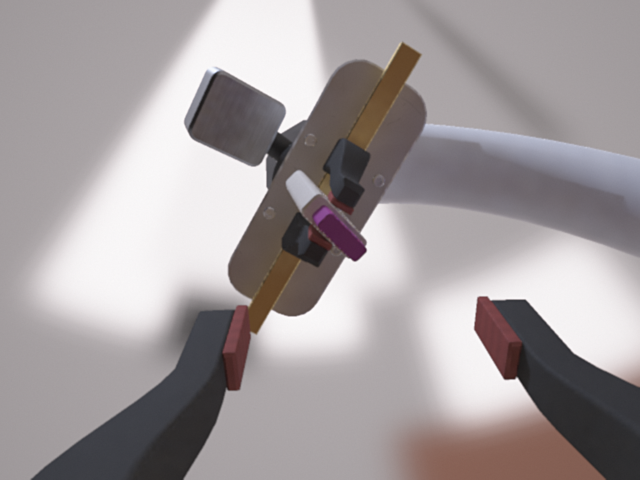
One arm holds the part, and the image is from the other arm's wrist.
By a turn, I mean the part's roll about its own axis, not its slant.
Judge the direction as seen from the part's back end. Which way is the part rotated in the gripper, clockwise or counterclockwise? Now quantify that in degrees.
16° counterclockwise
